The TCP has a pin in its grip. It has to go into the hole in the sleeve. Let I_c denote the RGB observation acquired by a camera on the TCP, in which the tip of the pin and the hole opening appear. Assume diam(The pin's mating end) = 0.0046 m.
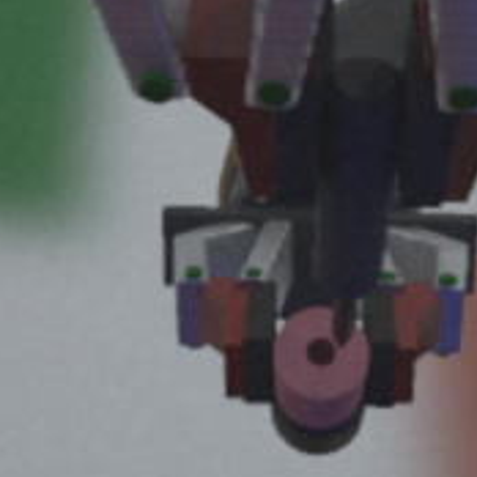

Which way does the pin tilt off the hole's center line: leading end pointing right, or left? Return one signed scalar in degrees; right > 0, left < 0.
+1

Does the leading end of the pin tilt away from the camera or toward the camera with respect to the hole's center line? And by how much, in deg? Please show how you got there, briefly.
Leading end at (341, 347)
50 mm back along its center line: (353, 211)
If it were straight, that would be at (353, 238)
The difference has a component of 27.1 px away from the camera
At about 5.35 px/mm, that's 27.1 / 5.35 = 5.1 mm
Its back end leans asin(5.1 / 50) = 6° that way, so its leading end points toward the camera
=> toward, 6°

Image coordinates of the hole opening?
(321, 351)

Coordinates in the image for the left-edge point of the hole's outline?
(306, 350)

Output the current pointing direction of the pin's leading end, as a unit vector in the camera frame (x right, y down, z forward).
[-0.01, 0.63, 0.77]

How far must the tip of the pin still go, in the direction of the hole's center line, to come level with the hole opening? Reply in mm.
4.0 mm

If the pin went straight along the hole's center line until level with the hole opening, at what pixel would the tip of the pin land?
(340, 354)

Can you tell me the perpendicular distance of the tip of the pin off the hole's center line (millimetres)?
4.1 mm
